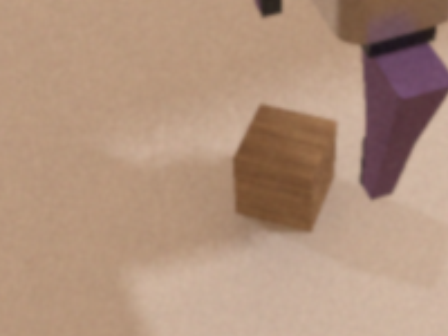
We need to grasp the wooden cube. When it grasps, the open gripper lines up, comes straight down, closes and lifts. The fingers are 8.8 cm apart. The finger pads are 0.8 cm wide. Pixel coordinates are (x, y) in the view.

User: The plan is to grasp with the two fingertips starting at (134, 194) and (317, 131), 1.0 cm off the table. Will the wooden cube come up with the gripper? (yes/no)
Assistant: no
